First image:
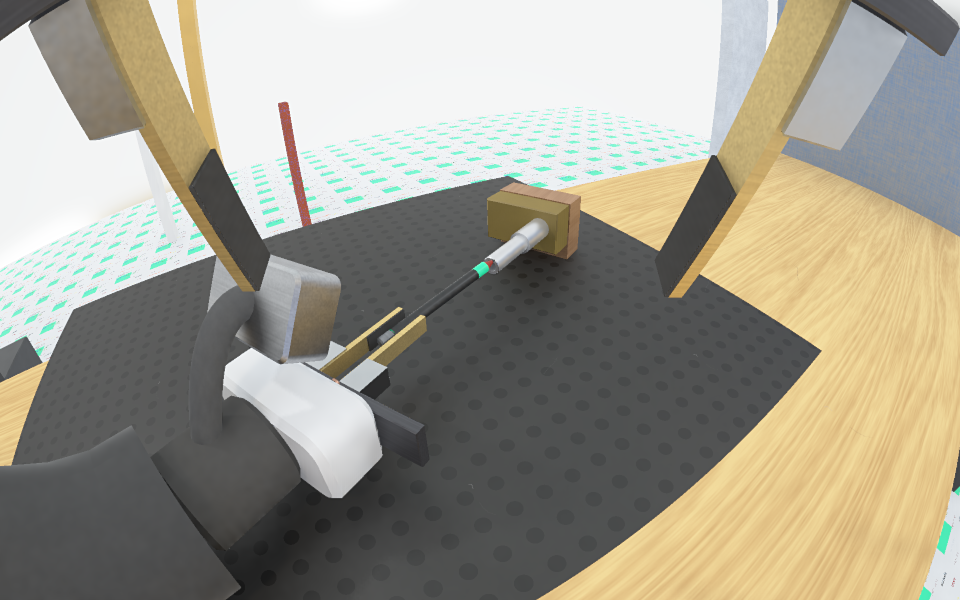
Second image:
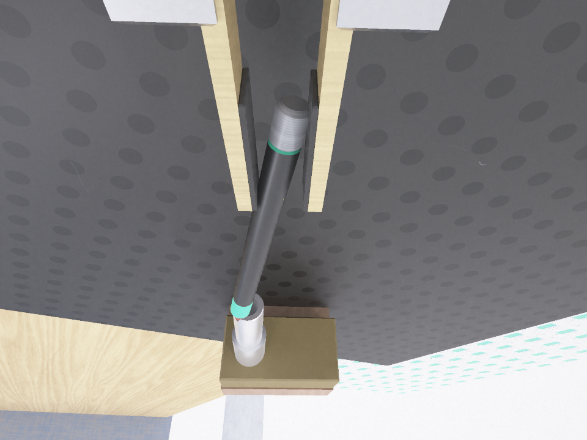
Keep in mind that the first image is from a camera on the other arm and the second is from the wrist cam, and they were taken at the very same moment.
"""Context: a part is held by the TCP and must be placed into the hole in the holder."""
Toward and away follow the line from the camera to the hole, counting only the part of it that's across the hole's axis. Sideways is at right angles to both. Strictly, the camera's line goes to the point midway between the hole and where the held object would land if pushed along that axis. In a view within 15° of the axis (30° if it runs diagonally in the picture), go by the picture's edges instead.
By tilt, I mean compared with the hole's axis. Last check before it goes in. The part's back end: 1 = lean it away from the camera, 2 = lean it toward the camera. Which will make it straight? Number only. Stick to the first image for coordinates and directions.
2
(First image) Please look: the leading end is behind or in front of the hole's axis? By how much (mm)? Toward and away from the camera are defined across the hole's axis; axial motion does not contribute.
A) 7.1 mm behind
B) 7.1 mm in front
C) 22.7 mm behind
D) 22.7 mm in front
B
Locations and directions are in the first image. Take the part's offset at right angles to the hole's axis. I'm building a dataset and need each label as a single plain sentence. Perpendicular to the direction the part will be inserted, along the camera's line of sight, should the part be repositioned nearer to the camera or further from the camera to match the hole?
It should be repositioned further from the camera.
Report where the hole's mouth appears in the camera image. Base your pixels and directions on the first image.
(490, 266)
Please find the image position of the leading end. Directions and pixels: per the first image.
(494, 259)
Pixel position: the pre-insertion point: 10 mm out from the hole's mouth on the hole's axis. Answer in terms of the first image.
(482, 272)
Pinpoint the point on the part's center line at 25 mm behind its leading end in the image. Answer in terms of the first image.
(469, 278)
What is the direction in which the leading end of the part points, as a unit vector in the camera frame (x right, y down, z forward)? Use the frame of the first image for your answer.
[0.66, -0.52, 0.53]
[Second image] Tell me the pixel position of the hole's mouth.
(247, 305)
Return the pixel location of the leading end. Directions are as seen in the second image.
(237, 320)
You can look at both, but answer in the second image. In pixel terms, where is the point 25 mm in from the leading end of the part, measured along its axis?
(245, 289)
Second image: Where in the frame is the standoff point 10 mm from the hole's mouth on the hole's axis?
(247, 296)
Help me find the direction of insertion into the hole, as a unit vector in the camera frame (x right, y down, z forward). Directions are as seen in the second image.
[-0.10, 0.56, 0.82]
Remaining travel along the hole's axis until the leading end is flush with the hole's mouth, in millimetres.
1.0 mm
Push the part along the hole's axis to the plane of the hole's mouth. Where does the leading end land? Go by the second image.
(237, 321)
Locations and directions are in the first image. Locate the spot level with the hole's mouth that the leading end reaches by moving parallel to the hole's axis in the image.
(495, 259)
